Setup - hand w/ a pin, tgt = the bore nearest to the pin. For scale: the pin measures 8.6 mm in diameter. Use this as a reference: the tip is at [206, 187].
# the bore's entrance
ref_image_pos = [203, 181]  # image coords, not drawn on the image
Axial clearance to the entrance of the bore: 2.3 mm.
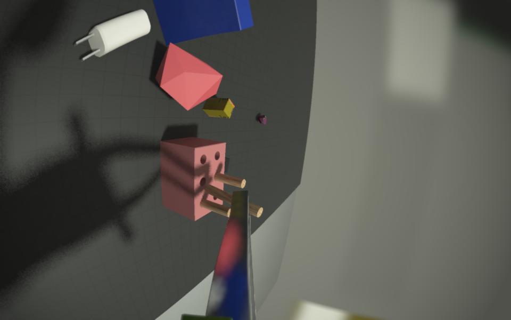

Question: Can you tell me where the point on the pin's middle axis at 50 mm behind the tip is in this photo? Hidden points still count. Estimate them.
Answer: [249, 207]
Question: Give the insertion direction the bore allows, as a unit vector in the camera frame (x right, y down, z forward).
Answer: [-0.89, -0.18, 0.42]
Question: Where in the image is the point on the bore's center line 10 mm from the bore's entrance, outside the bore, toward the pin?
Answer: [211, 184]
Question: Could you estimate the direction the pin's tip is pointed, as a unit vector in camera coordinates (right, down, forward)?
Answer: [-0.82, -0.26, 0.50]
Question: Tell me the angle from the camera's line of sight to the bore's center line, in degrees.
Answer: 54°
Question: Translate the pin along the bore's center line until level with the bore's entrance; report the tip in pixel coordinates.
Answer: [204, 186]
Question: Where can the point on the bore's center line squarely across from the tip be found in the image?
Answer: [204, 182]
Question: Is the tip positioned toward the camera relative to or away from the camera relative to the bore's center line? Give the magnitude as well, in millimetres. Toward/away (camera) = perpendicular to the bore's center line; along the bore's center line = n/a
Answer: Away, 4.0 mm
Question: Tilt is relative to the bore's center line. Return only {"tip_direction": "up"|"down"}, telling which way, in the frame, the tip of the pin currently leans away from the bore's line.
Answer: {"tip_direction": "up"}
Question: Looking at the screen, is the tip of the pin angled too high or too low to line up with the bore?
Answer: Too high
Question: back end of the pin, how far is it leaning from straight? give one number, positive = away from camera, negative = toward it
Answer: -4°
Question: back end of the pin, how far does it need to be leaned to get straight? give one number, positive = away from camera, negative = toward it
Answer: +4°
